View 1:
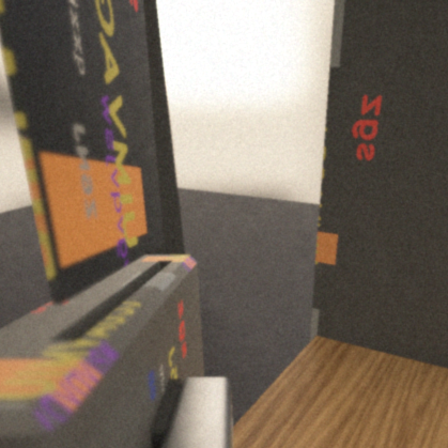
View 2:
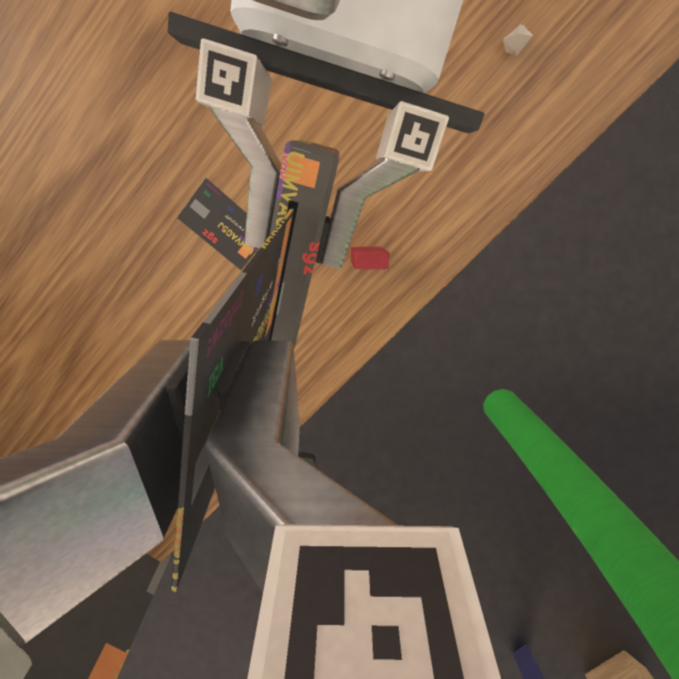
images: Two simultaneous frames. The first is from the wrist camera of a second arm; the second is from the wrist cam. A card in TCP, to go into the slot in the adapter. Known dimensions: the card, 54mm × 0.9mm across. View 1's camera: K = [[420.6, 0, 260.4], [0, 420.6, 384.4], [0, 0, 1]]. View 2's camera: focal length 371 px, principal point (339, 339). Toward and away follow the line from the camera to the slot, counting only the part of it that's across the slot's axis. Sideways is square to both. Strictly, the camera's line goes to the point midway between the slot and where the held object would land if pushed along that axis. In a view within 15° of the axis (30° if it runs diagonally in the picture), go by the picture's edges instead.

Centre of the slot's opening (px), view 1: (133, 286)
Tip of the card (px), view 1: (127, 264)
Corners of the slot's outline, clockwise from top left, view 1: (48, 341), (159, 260), (173, 260), (77, 341)
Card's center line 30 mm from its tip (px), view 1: (100, 40)
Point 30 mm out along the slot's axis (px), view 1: (105, 71)
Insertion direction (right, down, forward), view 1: [0.00, 0.90, 0.43]
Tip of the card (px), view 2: (278, 286)
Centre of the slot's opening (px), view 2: (278, 281)
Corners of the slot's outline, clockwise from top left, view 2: (288, 199), (298, 202), (269, 348), (261, 346)
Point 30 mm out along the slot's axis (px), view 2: (262, 317)
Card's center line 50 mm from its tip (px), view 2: (242, 362)
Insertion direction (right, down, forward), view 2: [0.01, -0.48, 0.88]
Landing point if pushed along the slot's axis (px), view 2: (279, 282)
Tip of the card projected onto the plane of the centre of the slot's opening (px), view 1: (130, 286)
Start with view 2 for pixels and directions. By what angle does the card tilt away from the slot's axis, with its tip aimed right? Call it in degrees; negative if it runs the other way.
0.5
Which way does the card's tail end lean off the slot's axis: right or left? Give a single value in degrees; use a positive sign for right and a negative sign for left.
-0.5
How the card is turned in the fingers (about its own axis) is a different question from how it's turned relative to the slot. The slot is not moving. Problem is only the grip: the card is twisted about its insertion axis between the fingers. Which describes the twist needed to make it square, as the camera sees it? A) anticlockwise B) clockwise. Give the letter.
A
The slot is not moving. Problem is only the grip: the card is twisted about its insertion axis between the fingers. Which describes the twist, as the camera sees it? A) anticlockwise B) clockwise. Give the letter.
B
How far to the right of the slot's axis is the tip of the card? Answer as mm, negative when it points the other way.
0.5
